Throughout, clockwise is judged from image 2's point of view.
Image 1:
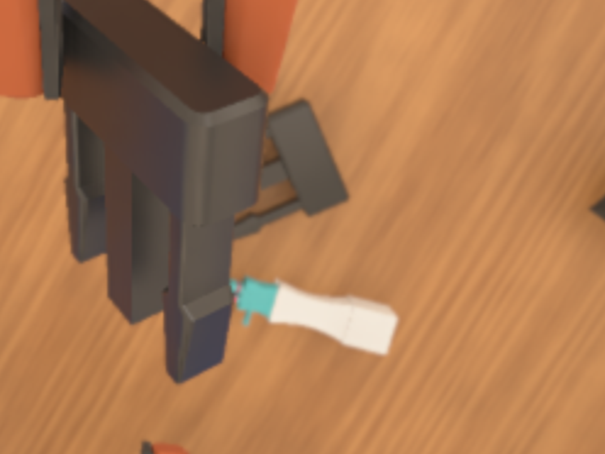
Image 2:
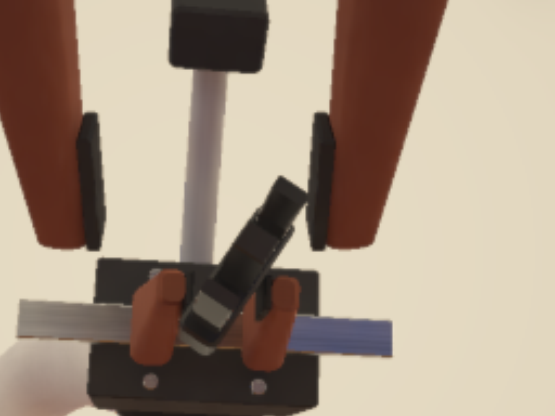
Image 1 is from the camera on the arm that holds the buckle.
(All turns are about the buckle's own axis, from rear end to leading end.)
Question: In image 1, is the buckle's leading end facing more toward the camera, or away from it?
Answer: away
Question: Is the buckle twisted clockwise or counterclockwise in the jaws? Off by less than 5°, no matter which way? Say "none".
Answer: clockwise
